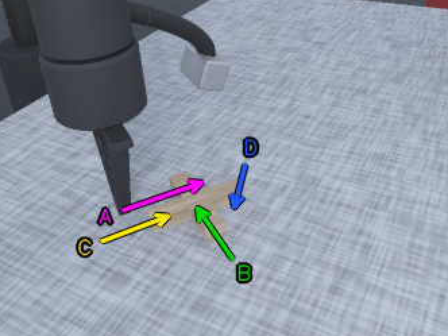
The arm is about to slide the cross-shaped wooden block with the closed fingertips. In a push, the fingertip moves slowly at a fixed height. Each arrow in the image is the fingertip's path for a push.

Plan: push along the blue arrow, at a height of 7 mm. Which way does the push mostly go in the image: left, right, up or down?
down

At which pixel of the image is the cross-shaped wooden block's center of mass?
[196, 204]

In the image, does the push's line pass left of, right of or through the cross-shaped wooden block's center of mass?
Right of it

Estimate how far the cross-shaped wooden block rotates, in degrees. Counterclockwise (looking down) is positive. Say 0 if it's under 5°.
-31
